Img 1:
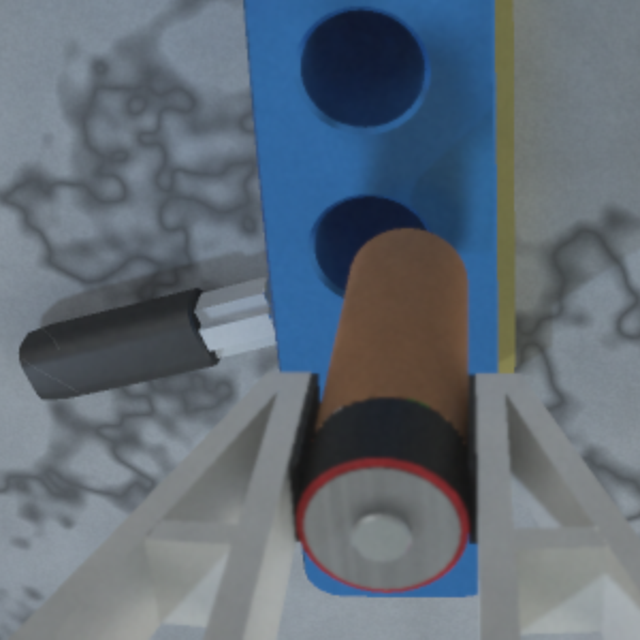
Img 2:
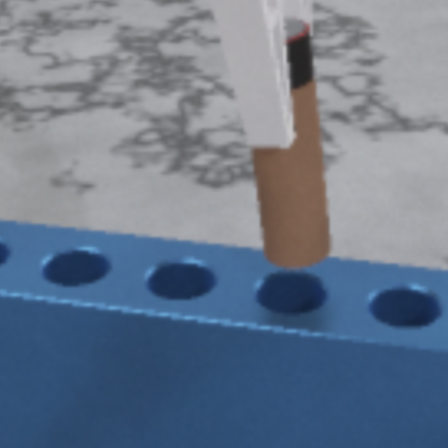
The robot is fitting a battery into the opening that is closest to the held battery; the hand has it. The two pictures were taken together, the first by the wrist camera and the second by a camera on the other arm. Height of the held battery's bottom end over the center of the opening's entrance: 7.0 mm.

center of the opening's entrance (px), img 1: (372, 251)
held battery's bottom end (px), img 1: (408, 281)
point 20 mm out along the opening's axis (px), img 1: (358, 338)
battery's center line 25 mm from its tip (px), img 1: (397, 383)
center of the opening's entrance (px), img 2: (291, 292)
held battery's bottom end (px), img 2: (297, 251)
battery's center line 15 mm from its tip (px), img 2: (291, 189)
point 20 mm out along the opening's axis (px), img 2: (292, 209)
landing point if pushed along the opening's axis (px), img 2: (297, 279)
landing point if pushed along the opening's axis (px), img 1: (411, 253)
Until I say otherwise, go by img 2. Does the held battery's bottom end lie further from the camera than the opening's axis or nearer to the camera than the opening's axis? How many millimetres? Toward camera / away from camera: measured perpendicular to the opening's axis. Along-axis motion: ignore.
5 mm further
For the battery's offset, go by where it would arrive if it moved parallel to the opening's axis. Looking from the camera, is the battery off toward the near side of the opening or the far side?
Far side
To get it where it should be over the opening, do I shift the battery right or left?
left
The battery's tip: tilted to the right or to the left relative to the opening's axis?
right
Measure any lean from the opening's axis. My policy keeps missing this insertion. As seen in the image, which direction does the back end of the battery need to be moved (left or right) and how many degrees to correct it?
Right, 5.7 degrees
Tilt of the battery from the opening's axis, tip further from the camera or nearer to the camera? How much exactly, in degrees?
1.5 deg nearer
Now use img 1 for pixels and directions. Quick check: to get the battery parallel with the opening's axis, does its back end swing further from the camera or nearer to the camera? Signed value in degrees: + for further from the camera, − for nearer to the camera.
5.9
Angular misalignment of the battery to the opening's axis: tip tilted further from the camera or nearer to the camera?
further
